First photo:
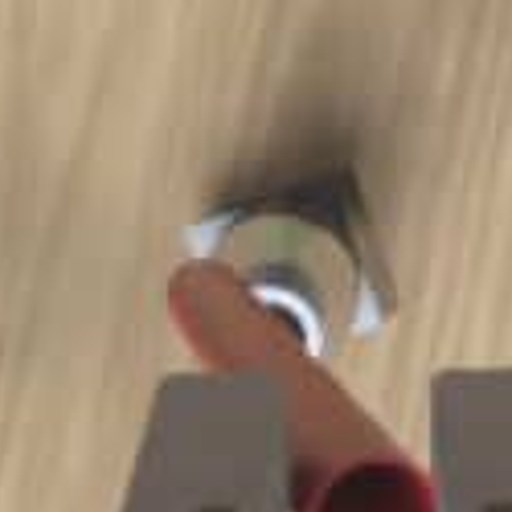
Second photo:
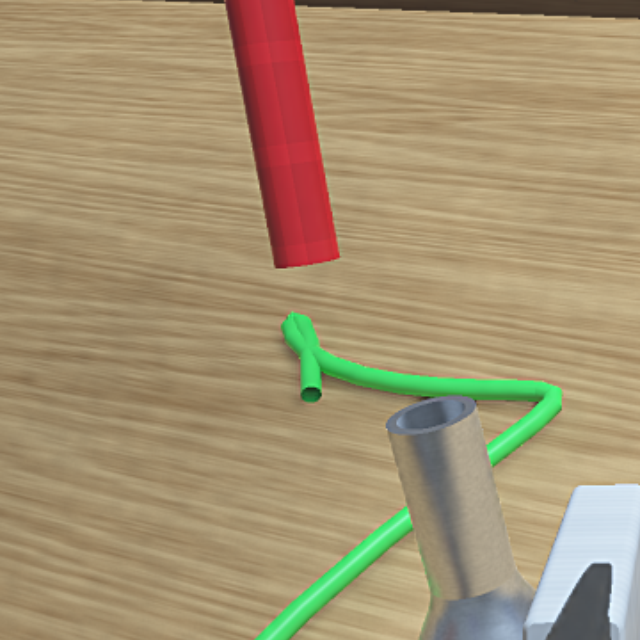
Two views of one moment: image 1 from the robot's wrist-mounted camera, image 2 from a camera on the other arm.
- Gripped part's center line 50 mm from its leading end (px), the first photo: (252, 359)
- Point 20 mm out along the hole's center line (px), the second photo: (402, 302)
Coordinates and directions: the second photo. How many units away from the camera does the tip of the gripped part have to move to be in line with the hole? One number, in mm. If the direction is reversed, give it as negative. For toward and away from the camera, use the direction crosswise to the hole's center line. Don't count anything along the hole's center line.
0.8
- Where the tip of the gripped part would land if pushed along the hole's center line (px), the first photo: (218, 267)
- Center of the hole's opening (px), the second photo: (431, 414)
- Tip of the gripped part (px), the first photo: (204, 296)
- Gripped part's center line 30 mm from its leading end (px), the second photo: (272, 69)
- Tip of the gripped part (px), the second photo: (307, 262)
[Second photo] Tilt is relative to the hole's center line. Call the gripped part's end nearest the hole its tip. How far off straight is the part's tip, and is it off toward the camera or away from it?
8°, toward the camera
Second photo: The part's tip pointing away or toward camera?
toward
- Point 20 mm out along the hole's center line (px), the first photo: (261, 364)
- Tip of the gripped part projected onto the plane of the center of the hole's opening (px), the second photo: (356, 436)
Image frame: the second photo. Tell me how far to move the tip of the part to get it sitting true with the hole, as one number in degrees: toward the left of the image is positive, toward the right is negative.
-5°
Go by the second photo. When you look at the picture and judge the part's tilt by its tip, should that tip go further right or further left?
The tip should go further right.
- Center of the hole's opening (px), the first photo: (267, 341)
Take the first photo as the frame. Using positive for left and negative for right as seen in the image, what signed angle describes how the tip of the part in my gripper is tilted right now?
10°
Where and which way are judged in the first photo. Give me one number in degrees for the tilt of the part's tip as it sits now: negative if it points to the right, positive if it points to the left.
+10°
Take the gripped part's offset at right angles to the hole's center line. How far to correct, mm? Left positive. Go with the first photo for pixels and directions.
-6.9 mm
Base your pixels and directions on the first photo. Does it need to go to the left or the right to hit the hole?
right
